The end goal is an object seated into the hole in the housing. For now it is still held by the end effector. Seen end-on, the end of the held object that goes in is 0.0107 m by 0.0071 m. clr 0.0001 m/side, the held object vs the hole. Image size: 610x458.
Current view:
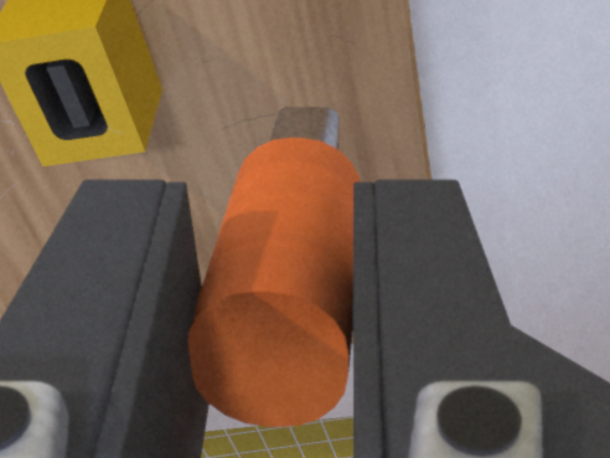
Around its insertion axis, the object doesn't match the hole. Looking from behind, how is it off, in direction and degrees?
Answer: Clockwise by 9°

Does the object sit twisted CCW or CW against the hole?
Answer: It sits twisted 9° CW.

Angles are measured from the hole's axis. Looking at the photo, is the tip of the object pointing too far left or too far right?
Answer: It's pointing too far right.

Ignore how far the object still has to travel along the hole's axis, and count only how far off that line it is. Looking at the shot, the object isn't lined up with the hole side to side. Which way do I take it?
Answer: Left

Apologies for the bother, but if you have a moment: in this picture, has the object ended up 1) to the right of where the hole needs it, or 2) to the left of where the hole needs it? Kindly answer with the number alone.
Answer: 1

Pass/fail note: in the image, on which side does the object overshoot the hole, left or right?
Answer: Right

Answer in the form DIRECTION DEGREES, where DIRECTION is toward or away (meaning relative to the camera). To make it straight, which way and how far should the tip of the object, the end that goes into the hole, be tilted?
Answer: toward 8

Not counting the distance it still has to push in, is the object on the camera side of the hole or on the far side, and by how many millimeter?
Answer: On the camera side, 9.6 mm.

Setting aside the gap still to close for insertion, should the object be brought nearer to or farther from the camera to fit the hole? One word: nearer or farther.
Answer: farther
